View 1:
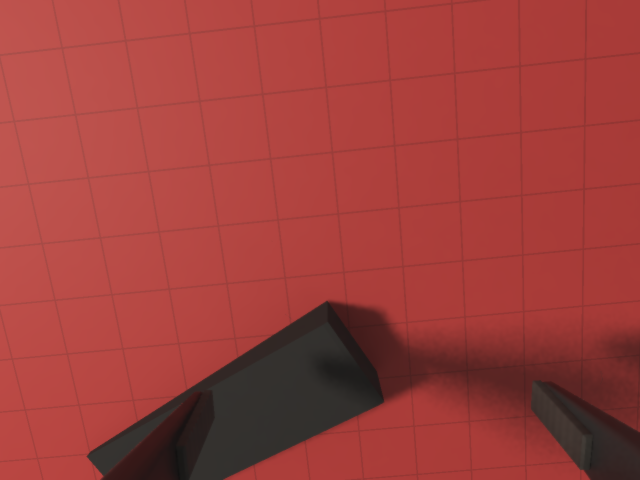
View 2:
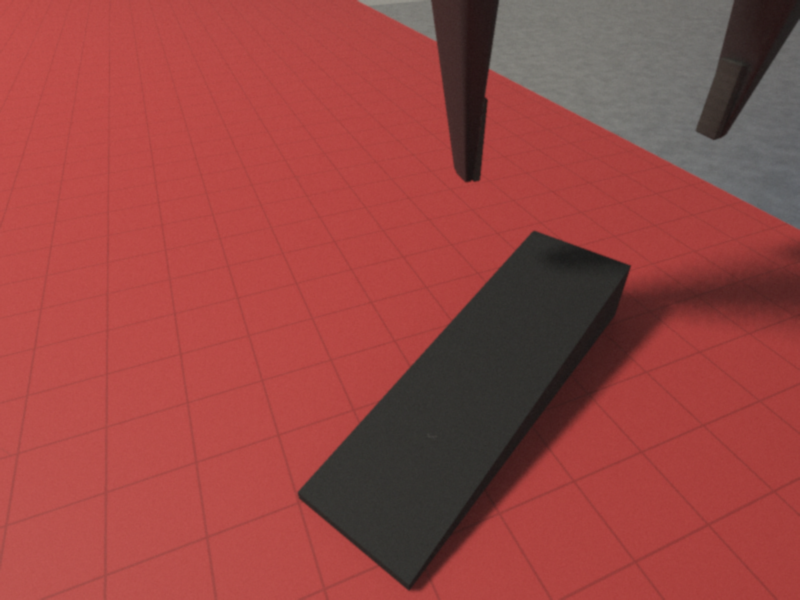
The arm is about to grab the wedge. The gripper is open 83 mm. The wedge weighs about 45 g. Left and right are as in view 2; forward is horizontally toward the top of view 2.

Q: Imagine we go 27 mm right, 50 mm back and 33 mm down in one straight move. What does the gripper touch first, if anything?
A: Nothing
